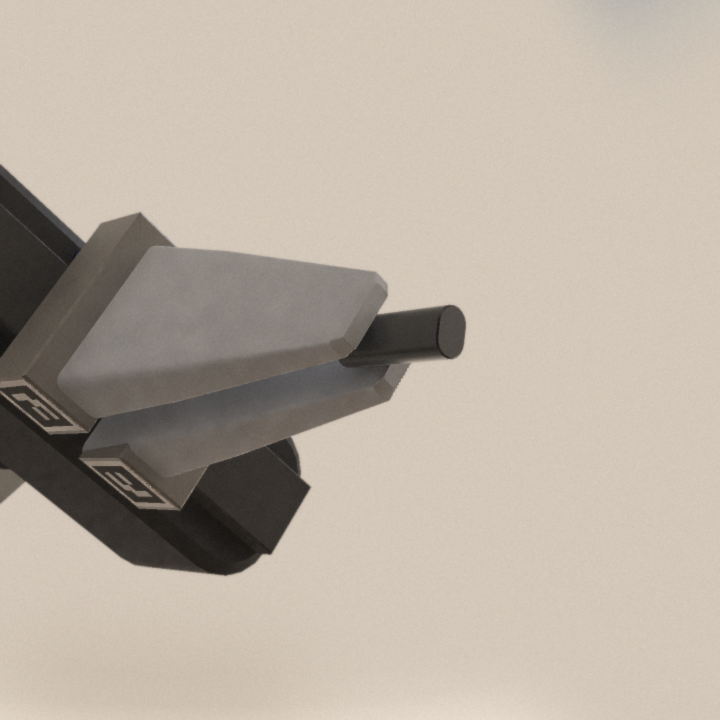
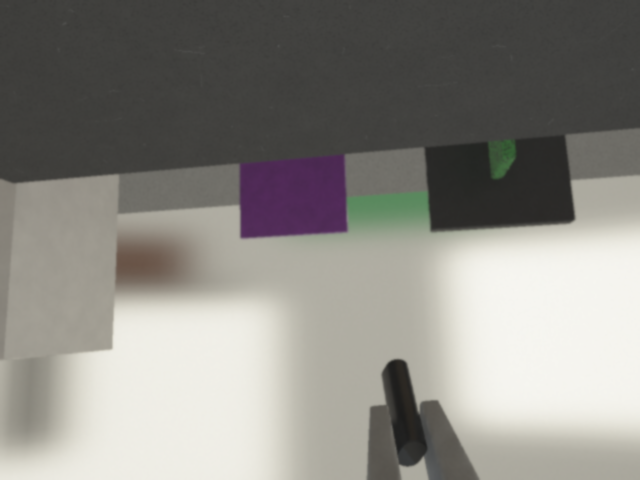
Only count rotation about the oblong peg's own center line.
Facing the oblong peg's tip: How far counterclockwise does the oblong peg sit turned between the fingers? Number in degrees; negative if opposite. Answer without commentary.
+28
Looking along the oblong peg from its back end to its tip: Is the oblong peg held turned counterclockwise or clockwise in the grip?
Clockwise
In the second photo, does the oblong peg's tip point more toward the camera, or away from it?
Away
